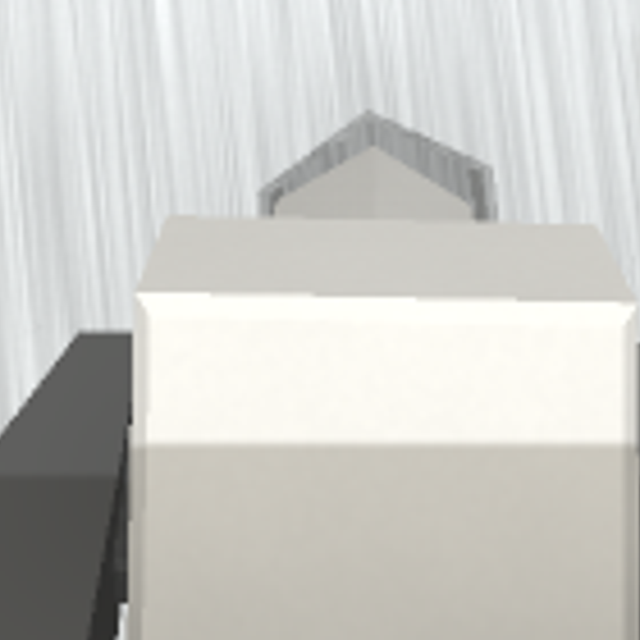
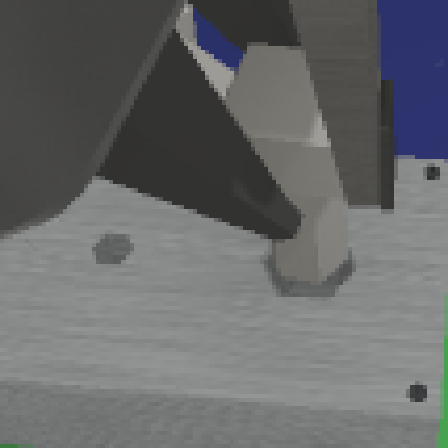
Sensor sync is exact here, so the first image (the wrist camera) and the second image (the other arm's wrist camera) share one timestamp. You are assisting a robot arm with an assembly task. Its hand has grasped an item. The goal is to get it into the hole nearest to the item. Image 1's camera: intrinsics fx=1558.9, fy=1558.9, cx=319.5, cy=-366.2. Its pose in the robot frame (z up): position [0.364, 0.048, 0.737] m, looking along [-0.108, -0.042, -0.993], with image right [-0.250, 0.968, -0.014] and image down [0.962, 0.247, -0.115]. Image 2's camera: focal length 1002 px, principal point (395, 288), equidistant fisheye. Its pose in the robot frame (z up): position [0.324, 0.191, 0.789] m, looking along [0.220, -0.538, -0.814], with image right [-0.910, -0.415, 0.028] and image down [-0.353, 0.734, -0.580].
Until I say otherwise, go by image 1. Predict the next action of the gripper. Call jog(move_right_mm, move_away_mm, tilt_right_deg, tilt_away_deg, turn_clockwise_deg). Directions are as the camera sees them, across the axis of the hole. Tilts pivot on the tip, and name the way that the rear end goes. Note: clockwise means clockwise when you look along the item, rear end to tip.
jog(1.0, 0.0, 1, -1, -7)
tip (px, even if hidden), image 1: (372, 257)
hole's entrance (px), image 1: (382, 250)
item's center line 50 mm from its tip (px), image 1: (381, 523)
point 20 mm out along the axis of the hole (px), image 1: (389, 321)
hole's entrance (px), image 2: (309, 262)
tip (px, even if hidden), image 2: (309, 254)
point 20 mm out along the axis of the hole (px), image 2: (305, 211)
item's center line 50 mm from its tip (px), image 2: (295, 108)
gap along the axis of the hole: 1.9 mm
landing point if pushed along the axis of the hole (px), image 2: (309, 259)
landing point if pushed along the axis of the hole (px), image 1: (371, 251)

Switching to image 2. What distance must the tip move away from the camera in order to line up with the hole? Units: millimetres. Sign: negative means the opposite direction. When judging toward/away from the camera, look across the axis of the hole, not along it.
-1.0

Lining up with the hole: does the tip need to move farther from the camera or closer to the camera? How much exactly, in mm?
closer, 1.0 mm
